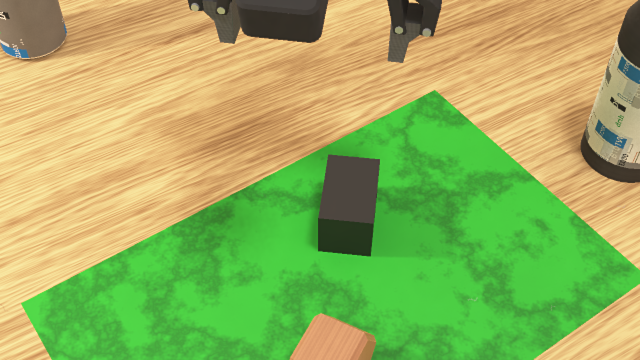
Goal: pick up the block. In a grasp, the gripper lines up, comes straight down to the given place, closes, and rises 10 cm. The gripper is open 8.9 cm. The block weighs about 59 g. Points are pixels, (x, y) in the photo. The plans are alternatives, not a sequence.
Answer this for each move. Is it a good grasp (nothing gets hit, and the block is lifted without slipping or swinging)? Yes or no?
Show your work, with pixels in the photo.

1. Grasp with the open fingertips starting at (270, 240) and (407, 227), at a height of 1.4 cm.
Way in: clear.
The fingers overlap it by 2.1 cm from their tips.
Width at the pads: 3.8 cm
Once gripped, the pads press on it about 10° from head-on.
Weight: about 59 g
Center of mass: (349, 205), 2.2 cm horizontally from the middle of where it's gripped
The pads can hold that.
Answer: Yes

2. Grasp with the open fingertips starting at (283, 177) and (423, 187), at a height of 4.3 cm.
Way in: clear.
Between the pads: nothing. They close 0.7 cm short of it.
Answer: No
